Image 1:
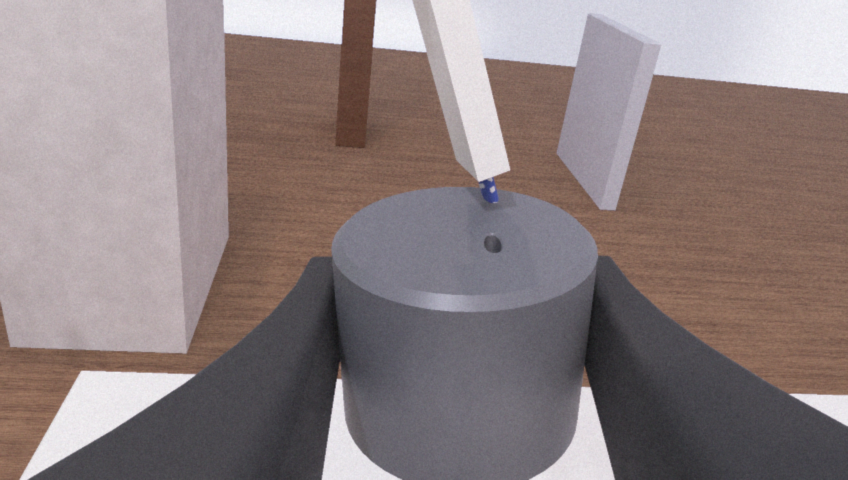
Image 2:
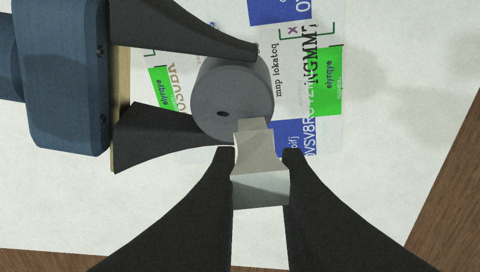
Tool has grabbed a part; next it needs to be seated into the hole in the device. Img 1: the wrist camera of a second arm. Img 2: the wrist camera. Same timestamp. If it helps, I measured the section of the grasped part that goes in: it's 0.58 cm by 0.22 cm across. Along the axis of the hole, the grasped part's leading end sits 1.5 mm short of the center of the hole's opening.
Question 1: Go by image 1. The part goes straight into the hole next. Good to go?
No. Swing the part's rear end 15° right and 3° away from the camera, pivoting on its tip. Turn it 15° clockwise, as seen from its rear end. Shift the part 0.7 mm right and 13.5 mm toward the camera. Then guide it straight in.
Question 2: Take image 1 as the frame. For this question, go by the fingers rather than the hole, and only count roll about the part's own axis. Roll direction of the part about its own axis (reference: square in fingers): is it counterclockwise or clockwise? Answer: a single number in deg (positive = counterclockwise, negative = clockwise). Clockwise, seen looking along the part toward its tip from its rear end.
7
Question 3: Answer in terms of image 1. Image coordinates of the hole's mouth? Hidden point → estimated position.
[492, 242]
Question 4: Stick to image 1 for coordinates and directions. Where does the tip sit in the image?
[490, 197]
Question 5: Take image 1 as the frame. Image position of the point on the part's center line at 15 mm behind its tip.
[468, 111]
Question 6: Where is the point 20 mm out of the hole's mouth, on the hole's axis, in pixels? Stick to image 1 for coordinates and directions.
[498, 107]
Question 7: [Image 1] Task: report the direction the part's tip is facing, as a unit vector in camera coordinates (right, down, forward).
[0.28, 0.86, 0.44]
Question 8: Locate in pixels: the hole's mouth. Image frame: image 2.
[223, 114]
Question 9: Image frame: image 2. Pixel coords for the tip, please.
[251, 120]
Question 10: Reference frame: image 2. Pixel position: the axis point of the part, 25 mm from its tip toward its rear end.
[253, 133]
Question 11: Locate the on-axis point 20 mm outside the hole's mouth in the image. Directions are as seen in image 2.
[220, 134]
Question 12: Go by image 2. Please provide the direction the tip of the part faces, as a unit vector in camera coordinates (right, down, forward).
[0.01, -0.23, 0.97]
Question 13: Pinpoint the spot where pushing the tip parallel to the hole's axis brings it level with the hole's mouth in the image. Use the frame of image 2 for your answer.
[251, 119]
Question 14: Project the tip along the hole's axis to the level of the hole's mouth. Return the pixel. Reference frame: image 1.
[489, 205]
